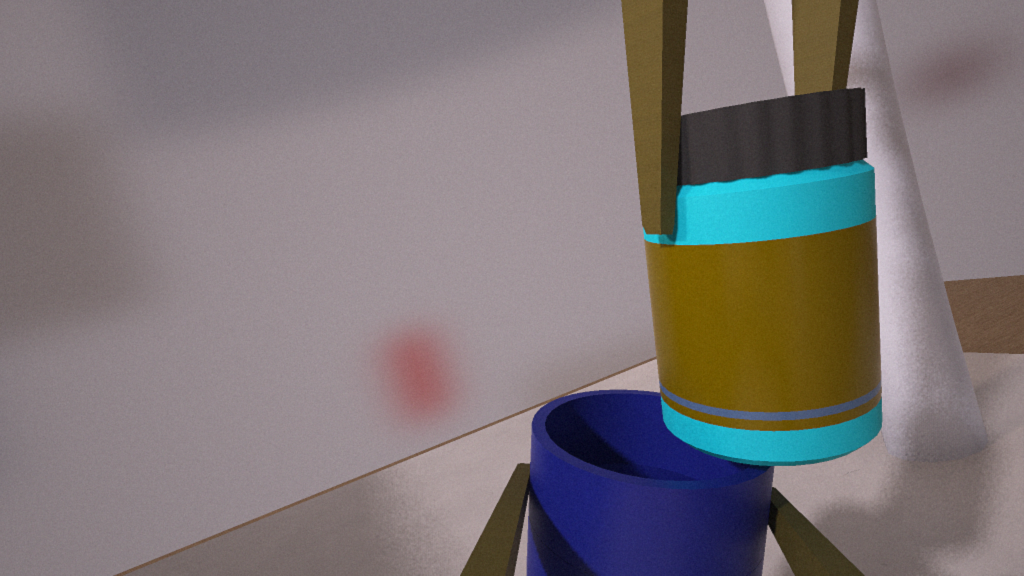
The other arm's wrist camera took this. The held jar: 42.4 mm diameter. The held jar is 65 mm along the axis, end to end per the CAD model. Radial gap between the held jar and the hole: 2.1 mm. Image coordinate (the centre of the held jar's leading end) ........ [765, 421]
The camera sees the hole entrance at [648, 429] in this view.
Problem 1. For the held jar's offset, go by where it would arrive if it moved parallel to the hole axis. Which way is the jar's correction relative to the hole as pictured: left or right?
Left

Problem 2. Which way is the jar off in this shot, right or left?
It's off to the right.

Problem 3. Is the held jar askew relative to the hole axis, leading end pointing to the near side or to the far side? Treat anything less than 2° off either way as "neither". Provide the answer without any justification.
Far side

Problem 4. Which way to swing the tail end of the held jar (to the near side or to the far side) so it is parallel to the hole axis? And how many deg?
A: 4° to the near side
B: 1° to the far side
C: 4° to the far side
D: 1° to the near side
C

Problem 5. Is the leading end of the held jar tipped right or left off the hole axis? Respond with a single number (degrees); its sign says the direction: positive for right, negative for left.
9

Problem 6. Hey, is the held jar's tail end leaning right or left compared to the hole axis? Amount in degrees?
9° left

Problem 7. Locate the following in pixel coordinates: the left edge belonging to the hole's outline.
[549, 413]

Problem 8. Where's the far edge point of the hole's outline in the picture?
[659, 396]

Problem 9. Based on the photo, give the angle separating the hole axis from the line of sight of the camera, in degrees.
68

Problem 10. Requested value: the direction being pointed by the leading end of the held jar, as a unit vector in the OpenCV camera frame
[0.15, 0.97, 0.18]

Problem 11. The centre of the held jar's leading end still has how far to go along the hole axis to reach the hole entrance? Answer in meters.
0.0052 m

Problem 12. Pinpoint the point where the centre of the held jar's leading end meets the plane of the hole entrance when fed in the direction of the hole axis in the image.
[763, 444]

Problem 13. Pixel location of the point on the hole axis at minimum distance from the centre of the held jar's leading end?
[649, 407]

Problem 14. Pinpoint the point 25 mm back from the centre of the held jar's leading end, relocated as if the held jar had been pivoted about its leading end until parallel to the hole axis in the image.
[778, 306]
